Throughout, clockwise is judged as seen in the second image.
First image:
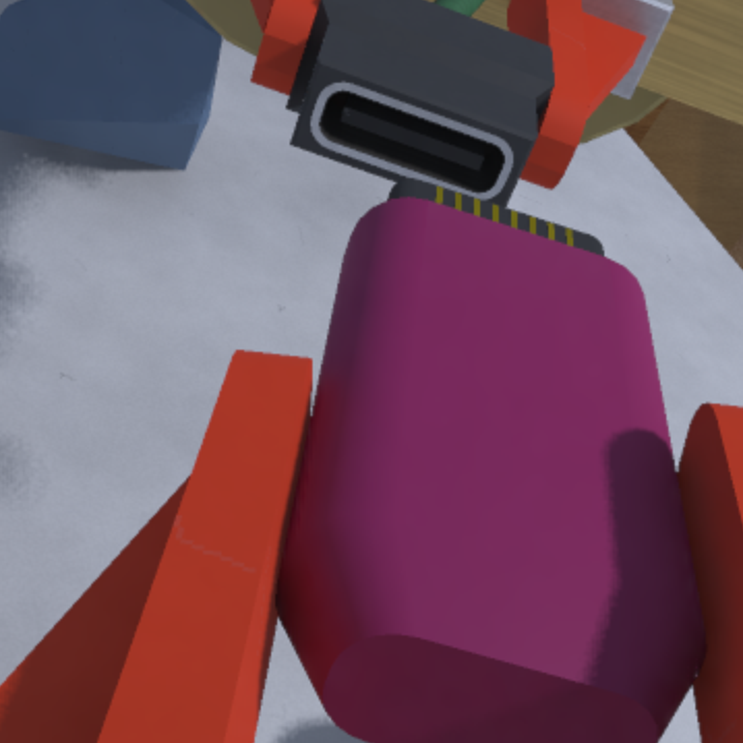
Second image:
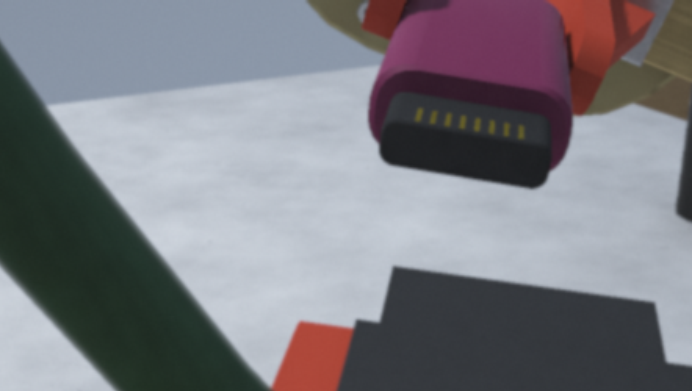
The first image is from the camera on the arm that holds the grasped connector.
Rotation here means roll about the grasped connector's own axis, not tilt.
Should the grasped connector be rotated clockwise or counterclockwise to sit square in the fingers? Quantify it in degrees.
12 degrees clockwise
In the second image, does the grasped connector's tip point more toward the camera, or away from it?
toward
